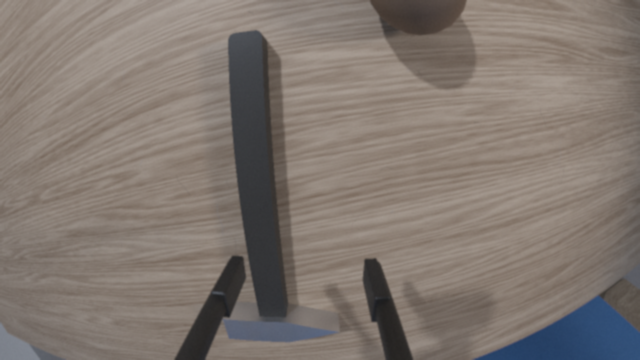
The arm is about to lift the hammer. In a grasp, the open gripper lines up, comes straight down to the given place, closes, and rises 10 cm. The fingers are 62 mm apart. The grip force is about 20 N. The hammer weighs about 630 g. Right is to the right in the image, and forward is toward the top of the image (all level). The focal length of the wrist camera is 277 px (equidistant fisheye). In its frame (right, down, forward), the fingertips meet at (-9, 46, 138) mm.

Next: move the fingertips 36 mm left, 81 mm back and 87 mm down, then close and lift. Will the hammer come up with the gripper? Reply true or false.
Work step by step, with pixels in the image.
Open fingertips: (241, 287) and (306, 290)
Their height above the table: 9 mm
Way in: clear.
The fingers overlap it by 12 mm from their tips.
Width at the pads: 26 mm
Once gripped, the pads press on it head-on.
Weight: about 630 g
Center of mass: (269, 309), 22 mm horizontally from the middle of where it's gripped
The pads can hold that.
Answer: true

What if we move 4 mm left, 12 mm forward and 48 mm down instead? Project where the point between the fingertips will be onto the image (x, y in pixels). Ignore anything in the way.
(301, 213)

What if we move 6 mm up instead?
(302, 276)
